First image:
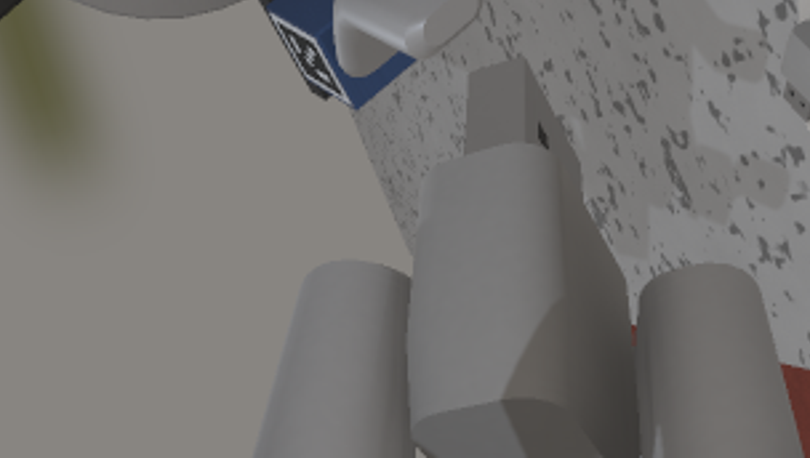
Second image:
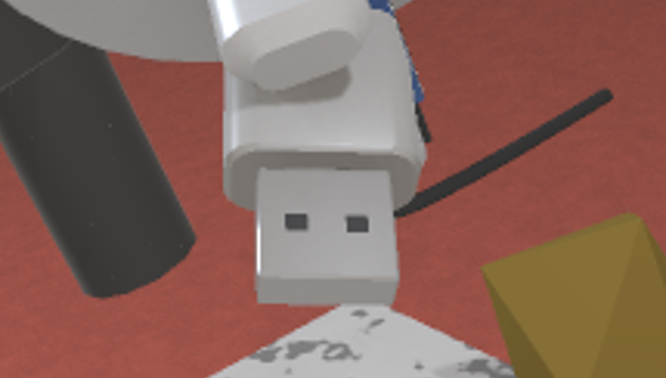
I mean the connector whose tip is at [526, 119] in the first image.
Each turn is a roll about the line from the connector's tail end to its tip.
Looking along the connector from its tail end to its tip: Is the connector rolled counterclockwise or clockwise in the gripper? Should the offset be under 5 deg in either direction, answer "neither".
Counterclockwise
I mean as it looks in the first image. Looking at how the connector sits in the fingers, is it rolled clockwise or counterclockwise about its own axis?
Counterclockwise
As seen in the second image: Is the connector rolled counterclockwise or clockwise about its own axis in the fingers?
Clockwise
